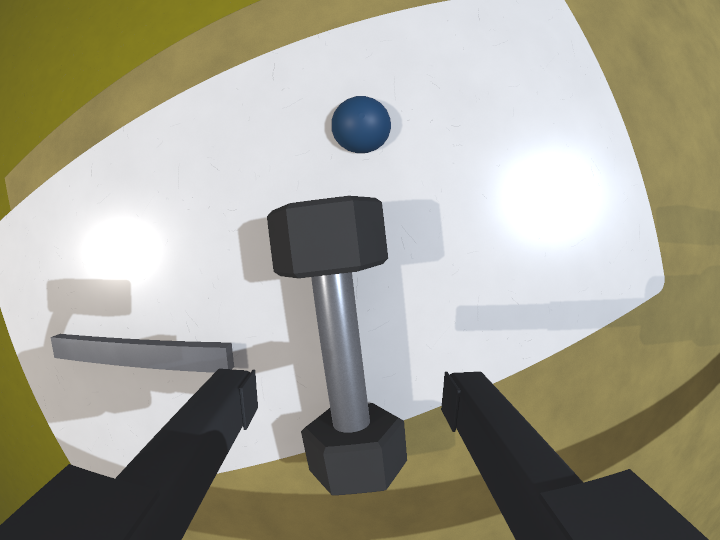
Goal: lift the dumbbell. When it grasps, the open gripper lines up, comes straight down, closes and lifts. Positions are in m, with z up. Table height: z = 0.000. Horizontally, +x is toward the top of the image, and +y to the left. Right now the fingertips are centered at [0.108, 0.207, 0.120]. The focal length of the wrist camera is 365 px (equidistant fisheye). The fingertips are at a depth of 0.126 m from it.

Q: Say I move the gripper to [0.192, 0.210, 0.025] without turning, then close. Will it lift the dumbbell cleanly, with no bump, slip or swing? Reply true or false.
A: false

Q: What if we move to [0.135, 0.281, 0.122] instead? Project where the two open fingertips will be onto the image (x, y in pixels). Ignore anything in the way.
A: [84, 310] and [233, 319]

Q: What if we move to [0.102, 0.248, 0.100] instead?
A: [180, 375] and [331, 385]

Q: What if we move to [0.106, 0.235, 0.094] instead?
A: [211, 365] and [362, 371]

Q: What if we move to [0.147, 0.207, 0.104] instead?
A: [261, 275] and [437, 278]

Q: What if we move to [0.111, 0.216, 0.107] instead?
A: [242, 367] and [413, 371]

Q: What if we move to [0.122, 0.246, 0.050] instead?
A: [218, 310] and [339, 314]

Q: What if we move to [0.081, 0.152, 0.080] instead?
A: [394, 404] and [521, 397]
